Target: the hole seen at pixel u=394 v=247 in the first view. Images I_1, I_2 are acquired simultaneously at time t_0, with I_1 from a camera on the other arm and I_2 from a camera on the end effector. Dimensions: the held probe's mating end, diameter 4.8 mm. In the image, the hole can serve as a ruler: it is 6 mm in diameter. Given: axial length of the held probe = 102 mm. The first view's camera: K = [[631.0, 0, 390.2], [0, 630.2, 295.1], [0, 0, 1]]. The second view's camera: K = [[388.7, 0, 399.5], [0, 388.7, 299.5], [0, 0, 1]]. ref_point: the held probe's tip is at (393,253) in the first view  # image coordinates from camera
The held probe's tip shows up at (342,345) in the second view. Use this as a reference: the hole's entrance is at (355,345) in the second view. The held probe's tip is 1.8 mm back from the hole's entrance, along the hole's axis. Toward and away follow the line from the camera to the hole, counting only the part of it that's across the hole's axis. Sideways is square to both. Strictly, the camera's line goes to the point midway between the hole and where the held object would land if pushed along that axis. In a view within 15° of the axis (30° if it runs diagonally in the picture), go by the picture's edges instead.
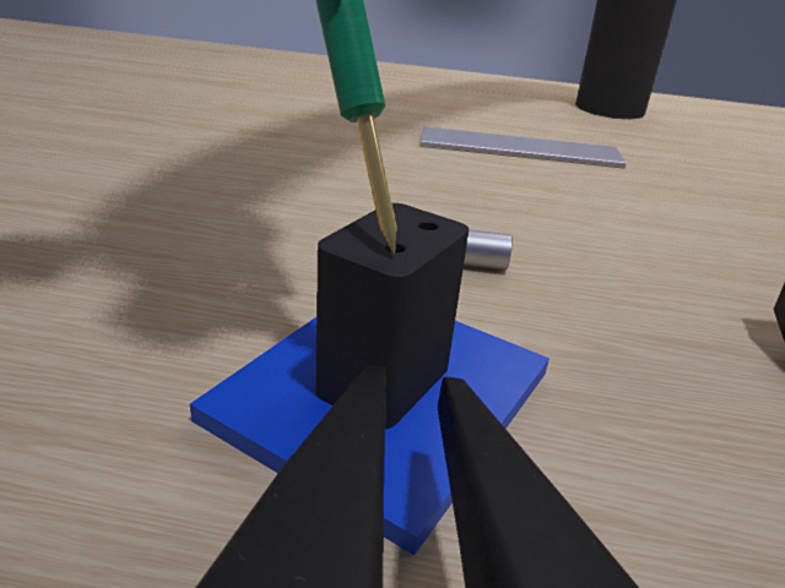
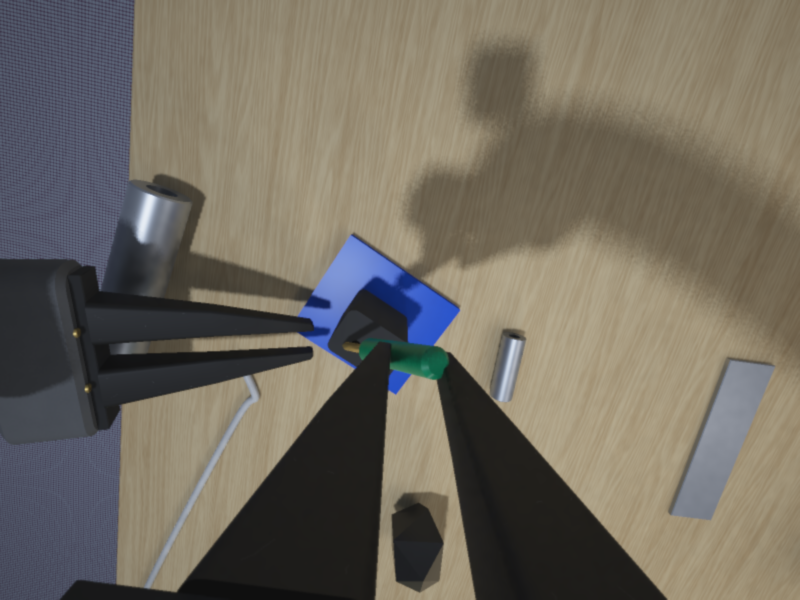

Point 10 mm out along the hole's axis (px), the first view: (397,215)

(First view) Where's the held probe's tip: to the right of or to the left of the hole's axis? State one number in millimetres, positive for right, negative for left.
-0.1

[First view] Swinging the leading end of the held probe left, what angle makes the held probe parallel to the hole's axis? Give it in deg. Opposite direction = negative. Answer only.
17

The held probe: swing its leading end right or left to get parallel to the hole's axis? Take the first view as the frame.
Left

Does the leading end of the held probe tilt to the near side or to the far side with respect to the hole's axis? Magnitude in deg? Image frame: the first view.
29° to the near side
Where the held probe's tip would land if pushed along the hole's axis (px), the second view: (343,344)

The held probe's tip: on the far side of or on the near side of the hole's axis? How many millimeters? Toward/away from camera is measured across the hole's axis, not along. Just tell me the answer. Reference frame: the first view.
7.5 mm to the near side

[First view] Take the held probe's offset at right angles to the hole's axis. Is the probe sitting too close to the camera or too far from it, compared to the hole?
Too close
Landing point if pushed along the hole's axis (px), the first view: (393,259)
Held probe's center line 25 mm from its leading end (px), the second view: (358,348)
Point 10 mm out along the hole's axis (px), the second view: (353,351)
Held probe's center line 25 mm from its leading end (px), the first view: (374,165)
